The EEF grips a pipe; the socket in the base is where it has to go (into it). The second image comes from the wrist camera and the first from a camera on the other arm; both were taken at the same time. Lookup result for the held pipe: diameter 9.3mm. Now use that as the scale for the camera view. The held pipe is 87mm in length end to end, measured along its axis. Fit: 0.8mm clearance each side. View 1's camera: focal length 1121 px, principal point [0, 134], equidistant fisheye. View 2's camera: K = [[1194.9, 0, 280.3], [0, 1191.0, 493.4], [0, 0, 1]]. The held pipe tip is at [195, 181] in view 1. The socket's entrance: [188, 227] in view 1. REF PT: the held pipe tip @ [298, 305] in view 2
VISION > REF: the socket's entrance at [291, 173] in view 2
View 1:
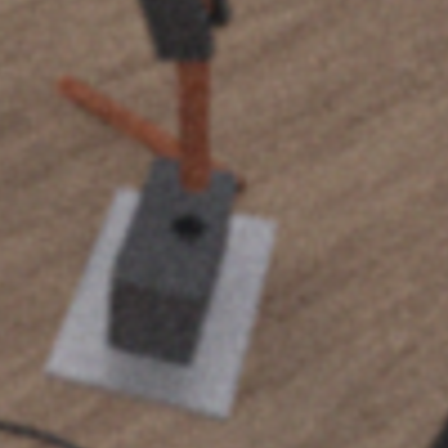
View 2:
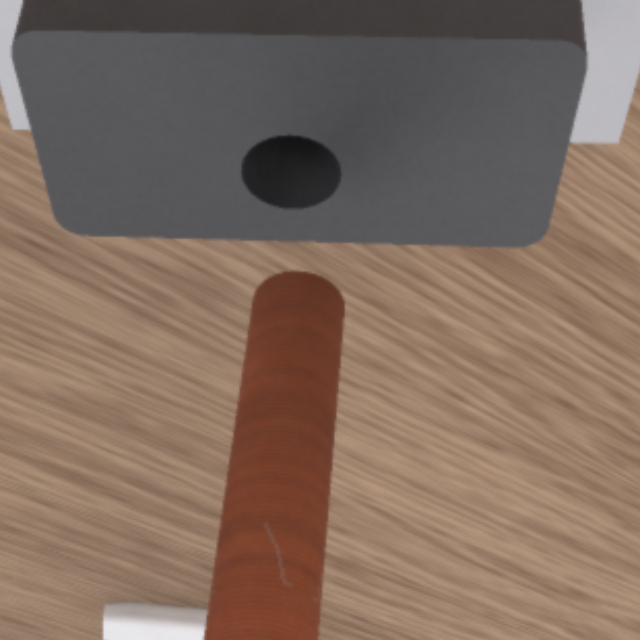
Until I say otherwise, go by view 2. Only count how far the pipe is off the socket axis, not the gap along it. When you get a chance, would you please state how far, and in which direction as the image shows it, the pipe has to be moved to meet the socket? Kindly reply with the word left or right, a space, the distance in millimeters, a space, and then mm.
left 1.7 mm

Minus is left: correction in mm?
-1.7 mm

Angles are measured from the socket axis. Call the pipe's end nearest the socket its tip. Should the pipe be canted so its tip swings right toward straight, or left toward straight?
Left

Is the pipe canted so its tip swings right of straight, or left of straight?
Right

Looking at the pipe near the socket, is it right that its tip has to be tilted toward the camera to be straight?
Yes

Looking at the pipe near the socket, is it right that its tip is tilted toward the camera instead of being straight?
No

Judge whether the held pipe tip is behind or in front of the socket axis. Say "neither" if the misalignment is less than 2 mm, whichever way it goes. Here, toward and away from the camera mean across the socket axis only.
neither
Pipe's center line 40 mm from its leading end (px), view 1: [193, 73]
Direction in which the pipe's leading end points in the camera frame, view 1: [0.13, 0.75, 0.65]
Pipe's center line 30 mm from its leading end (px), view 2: [270, 554]
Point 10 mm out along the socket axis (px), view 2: [285, 243]
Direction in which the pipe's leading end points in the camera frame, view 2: [0.09, -0.81, 0.58]
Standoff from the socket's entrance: 17.7 mm
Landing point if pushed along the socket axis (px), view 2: [307, 176]
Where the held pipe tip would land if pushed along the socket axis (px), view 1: [190, 223]

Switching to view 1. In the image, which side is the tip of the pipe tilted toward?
Right
